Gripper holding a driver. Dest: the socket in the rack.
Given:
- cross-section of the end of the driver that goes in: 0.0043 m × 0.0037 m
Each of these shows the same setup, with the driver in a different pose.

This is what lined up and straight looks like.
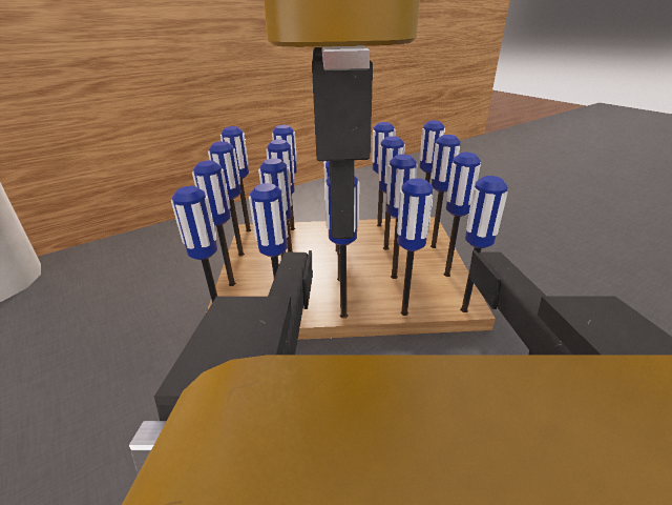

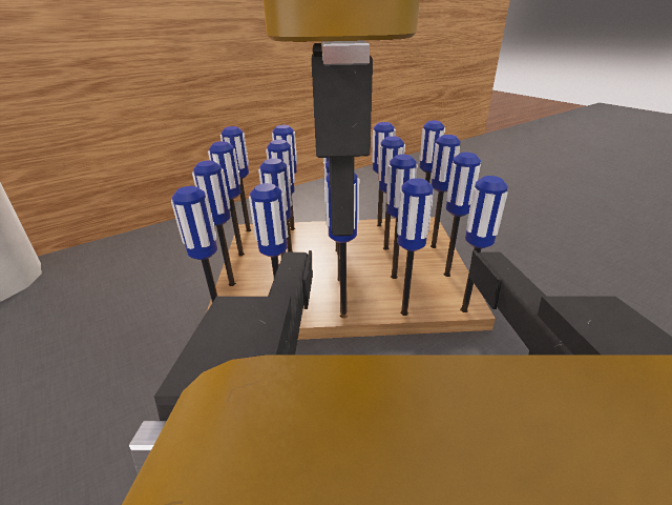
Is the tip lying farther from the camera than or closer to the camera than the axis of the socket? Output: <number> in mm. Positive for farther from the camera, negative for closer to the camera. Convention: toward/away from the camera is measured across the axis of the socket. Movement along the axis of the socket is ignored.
0

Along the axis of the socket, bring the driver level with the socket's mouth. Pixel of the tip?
(343, 315)

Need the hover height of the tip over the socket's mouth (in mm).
2

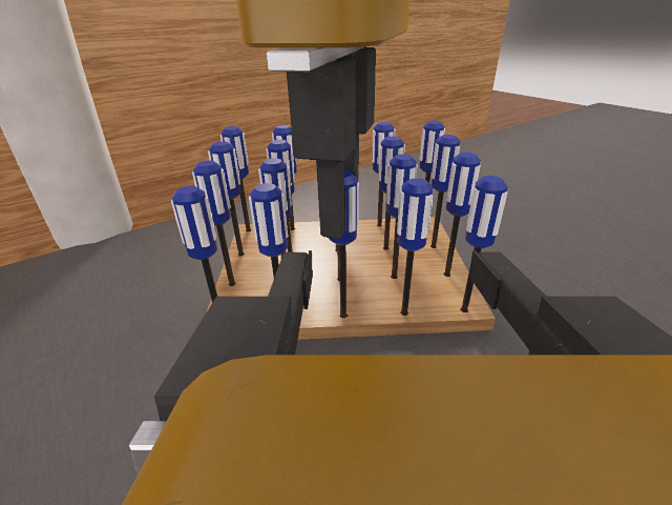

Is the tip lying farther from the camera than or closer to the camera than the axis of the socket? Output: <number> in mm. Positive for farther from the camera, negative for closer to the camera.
0

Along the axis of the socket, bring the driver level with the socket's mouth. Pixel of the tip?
(343, 315)

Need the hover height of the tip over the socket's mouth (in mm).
0

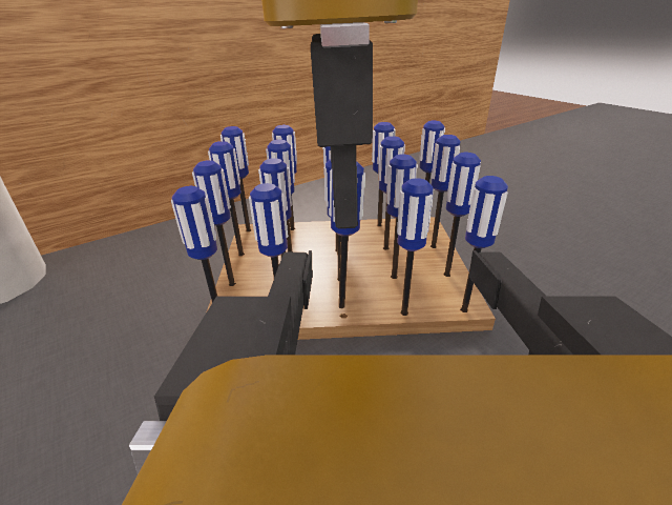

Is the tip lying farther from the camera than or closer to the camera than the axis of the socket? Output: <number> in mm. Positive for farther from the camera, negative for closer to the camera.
1

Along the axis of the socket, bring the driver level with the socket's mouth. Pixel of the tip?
(341, 314)

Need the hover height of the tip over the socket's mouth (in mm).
7

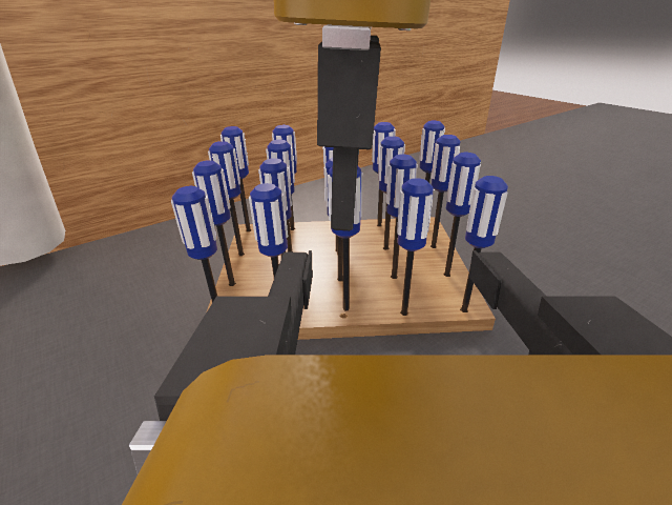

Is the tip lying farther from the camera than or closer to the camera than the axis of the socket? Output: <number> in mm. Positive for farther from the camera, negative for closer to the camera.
-1

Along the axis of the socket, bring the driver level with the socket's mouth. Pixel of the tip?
(346, 316)

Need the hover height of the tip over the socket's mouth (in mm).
6

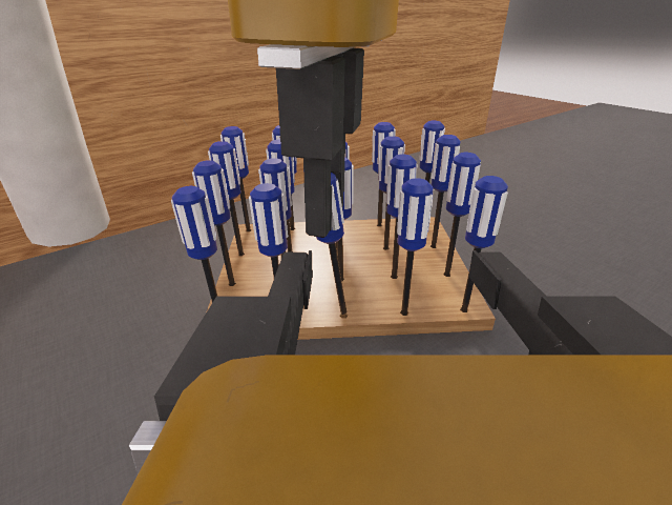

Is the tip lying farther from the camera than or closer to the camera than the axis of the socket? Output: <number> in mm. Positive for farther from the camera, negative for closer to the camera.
2

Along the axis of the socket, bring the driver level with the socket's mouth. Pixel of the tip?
(343, 313)

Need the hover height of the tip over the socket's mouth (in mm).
1

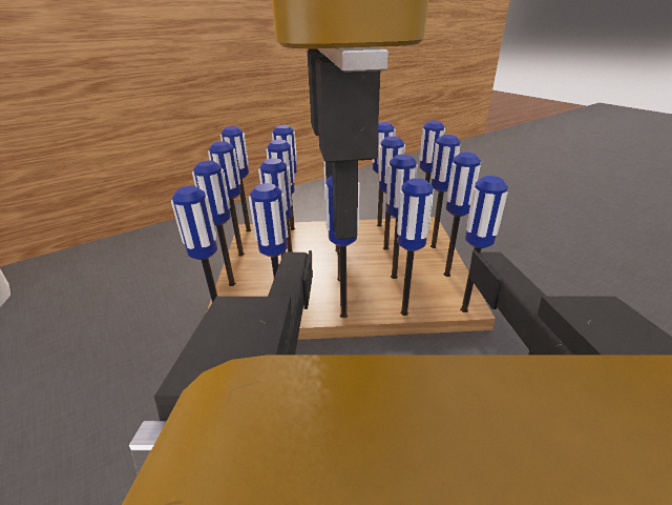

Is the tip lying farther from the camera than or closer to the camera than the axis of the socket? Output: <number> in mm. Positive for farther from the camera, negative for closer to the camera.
0

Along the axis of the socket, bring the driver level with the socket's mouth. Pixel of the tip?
(343, 315)

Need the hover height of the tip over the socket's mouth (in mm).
0

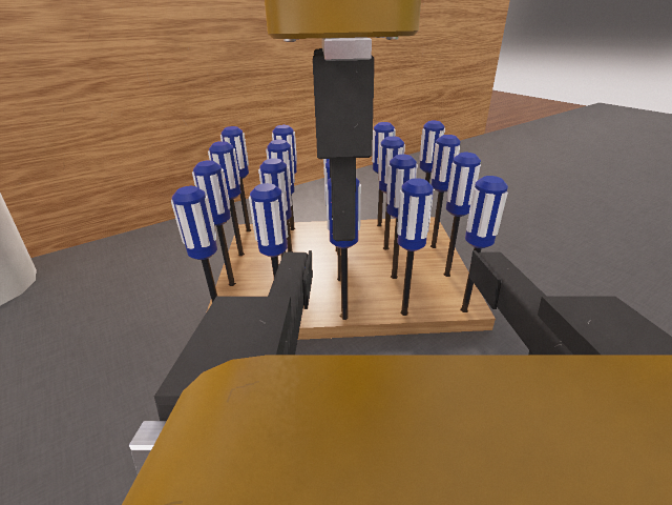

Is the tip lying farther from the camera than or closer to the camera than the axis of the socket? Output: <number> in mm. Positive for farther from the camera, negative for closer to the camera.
-4

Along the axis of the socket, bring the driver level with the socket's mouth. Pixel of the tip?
(344, 319)

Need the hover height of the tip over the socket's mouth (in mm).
1
